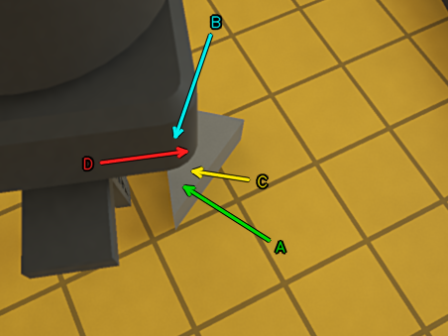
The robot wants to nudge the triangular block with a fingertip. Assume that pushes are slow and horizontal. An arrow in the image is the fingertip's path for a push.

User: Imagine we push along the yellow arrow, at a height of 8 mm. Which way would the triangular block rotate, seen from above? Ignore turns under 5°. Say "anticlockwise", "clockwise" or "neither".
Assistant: clockwise
